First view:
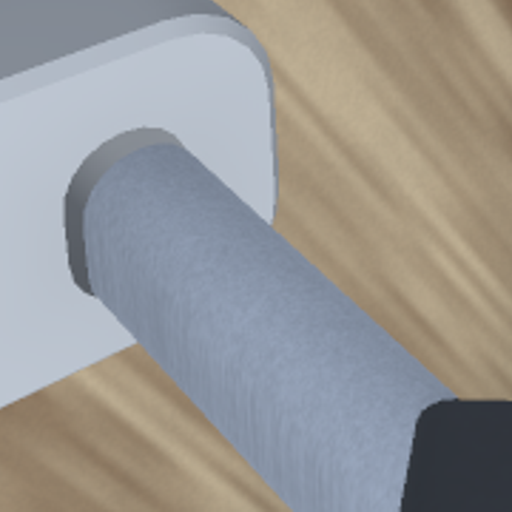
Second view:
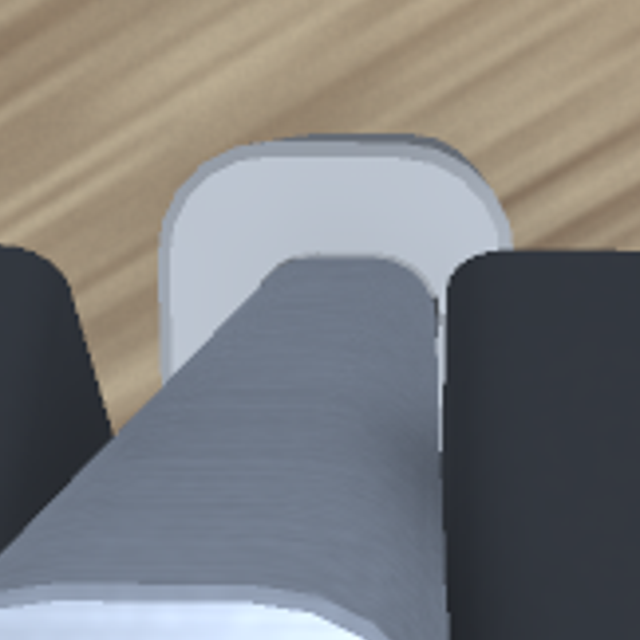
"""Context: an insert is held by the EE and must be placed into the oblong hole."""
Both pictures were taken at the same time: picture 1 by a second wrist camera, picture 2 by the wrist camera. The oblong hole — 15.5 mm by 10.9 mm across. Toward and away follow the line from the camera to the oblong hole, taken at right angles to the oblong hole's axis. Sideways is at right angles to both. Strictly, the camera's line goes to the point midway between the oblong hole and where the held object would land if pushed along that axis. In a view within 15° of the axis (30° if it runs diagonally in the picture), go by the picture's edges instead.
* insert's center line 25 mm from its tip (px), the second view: (321,375)
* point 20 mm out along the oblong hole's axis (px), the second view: (328,359)
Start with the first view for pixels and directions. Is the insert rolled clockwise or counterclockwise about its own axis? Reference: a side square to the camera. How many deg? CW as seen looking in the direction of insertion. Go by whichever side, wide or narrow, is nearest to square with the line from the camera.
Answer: 30° clockwise
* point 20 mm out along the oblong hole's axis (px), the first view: (260,344)
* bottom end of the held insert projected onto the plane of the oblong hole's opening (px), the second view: (345,316)
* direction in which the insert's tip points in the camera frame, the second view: [0.01, -0.21, 0.98]
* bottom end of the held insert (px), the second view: (344,319)
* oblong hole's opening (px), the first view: (130,213)
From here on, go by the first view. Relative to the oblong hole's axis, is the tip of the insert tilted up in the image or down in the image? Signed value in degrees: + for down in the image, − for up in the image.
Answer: 0
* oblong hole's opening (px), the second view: (345,318)
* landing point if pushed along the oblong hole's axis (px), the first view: (132,212)
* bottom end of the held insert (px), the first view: (143,224)
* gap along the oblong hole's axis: 2.0 mm
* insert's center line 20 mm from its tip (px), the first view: (277,358)
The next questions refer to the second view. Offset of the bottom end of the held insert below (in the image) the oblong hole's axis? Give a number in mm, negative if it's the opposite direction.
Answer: -0.2
